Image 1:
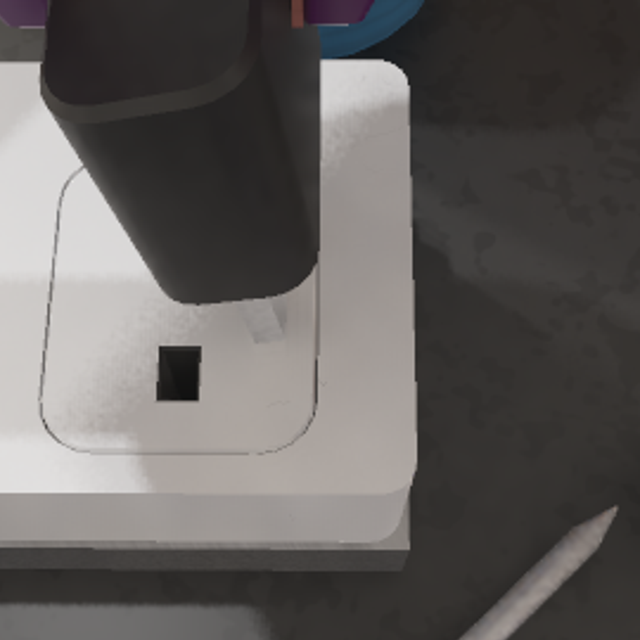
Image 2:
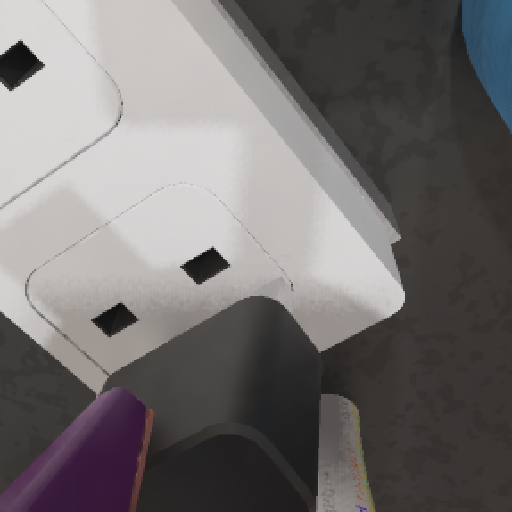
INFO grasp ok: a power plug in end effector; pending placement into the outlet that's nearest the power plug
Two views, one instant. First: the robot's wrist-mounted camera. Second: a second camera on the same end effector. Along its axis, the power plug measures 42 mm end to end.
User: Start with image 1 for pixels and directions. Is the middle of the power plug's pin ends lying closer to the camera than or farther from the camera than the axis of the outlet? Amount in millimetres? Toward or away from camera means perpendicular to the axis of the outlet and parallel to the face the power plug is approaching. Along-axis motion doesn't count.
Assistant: 4.8 mm farther
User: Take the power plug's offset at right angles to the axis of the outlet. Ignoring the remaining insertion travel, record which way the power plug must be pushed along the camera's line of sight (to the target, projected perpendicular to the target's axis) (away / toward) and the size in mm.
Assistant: Toward, 4.8 mm
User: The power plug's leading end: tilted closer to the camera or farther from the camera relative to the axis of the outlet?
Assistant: closer
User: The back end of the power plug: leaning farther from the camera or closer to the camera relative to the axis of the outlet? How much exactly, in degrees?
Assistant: 2° farther
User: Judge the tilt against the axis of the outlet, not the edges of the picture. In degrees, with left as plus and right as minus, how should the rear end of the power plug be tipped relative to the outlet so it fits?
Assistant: -10°
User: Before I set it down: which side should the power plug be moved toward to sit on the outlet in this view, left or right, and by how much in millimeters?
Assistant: Left, 12.8 millimeters
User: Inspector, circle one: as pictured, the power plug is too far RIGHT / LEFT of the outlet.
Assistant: Right
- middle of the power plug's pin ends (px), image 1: (273, 246)
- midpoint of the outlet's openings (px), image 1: (183, 296)
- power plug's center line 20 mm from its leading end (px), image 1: (230, 129)
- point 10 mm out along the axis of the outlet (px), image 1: (169, 247)
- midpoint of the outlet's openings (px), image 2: (159, 293)
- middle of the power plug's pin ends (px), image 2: (226, 317)
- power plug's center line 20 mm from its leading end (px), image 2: (204, 395)
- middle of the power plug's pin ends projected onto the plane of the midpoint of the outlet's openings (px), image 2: (227, 315)
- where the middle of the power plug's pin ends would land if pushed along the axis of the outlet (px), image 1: (273, 249)
